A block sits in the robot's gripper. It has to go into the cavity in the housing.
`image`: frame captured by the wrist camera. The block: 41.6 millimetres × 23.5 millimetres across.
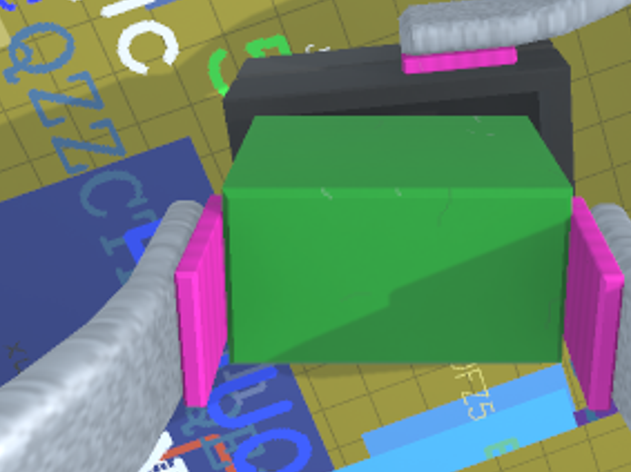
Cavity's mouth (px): (405, 189)
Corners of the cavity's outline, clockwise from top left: (246, 119), (549, 90), (557, 255), (272, 280)
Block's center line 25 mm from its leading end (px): (395, 264)
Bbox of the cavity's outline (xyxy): [246, 90, 557, 280]
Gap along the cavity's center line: 1 mm
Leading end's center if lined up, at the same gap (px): (406, 192)
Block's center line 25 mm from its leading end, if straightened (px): (392, 274)
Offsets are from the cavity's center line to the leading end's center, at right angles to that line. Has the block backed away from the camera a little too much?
No
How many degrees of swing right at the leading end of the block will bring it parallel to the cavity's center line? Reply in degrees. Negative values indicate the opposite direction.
1.1
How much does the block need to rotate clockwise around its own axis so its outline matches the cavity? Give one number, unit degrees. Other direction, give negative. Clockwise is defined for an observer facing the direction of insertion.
-6.3
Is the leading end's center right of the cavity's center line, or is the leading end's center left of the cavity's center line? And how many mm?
Left, 2 mm
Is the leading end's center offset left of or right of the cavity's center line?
Left
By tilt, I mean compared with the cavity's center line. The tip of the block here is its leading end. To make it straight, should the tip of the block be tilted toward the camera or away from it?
The tip should be tilted 3.4° toward the camera.
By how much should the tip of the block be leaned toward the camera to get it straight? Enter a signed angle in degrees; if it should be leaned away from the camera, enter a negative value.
3.4°
